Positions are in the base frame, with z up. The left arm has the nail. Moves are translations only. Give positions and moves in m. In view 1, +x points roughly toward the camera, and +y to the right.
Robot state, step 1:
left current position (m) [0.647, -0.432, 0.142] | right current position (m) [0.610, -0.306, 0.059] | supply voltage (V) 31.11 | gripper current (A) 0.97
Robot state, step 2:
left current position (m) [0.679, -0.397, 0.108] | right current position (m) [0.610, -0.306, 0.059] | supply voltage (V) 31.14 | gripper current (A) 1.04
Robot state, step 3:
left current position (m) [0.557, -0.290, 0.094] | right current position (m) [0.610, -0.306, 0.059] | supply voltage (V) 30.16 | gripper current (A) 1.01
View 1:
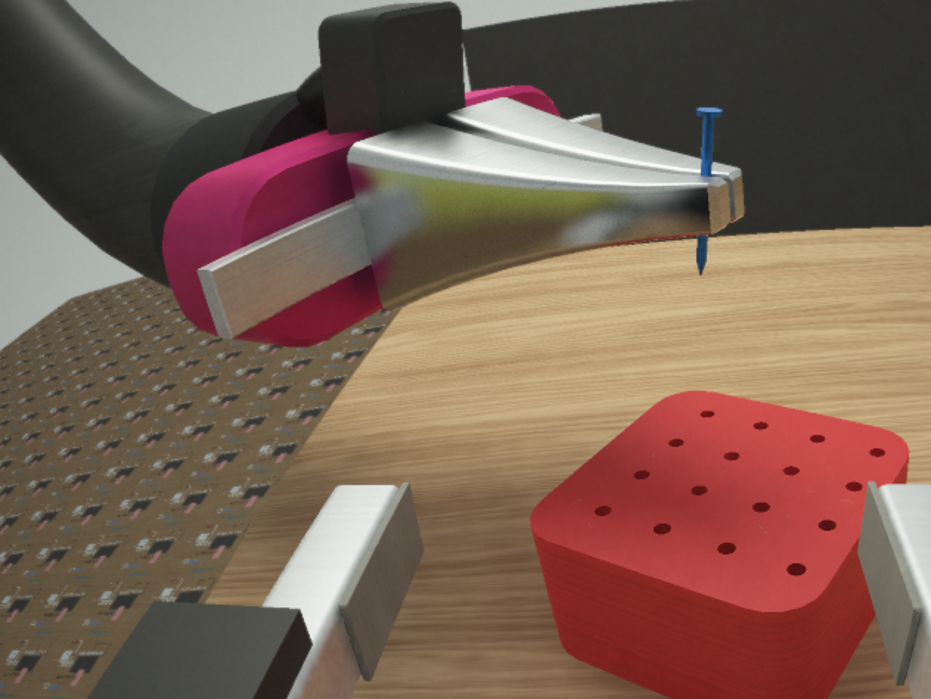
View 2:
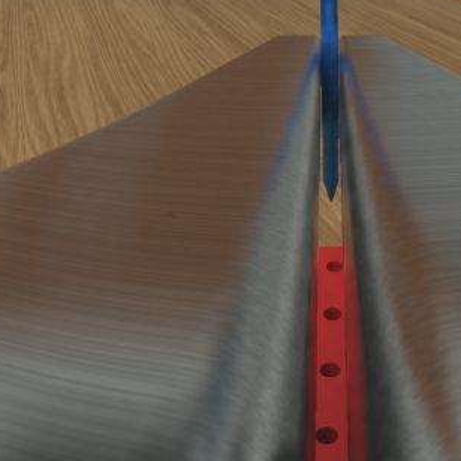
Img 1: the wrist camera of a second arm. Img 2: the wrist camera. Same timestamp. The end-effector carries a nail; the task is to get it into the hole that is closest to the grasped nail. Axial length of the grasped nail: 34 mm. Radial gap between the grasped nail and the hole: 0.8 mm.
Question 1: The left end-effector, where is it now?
[0.557, -0.290, 0.094]
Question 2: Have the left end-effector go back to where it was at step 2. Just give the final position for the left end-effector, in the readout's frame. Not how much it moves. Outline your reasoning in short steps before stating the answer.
Now at [0.557, -0.290, 0.094]
Move by [0.122, -0.107, 0.014]
x: 0.557 + 0.122 = 0.679
y: -0.290 - 0.107 = -0.397
z: 0.094 + 0.014 = 0.108
=> [0.679, -0.397, 0.108]
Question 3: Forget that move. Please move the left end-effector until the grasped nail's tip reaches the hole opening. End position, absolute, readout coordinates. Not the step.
[0.559, -0.286, 0.051]
